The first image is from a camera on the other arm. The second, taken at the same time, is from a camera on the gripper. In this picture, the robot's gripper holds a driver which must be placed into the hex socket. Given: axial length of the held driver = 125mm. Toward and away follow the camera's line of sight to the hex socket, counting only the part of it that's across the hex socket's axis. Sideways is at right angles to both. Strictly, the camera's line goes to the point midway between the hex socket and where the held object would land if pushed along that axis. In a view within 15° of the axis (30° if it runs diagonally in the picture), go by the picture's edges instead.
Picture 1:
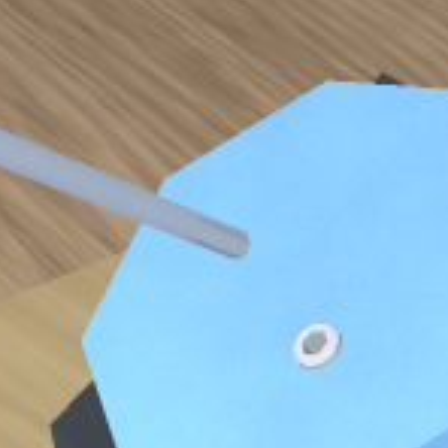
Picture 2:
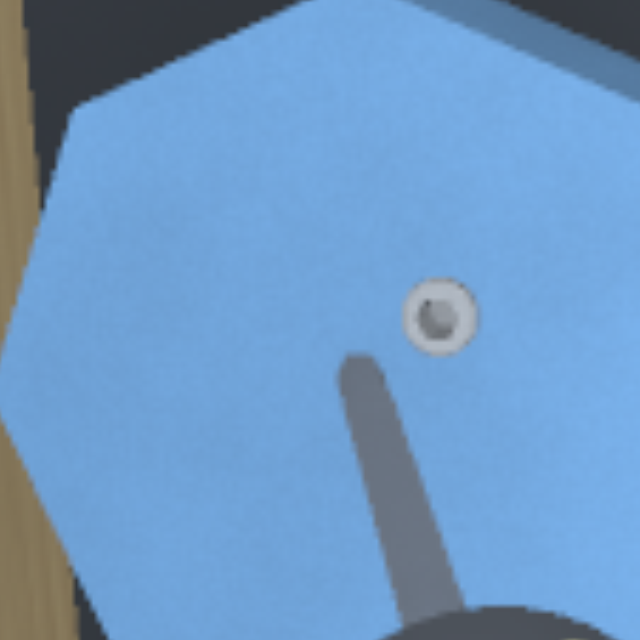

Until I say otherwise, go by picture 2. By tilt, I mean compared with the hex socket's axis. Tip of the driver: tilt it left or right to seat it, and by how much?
Right by 20°
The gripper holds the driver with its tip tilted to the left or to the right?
The tip is tilted to the left.
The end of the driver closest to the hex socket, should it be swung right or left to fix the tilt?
It should be swung right.
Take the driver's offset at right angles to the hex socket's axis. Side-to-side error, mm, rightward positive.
-1.0 mm
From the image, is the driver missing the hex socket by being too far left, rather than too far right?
Yes
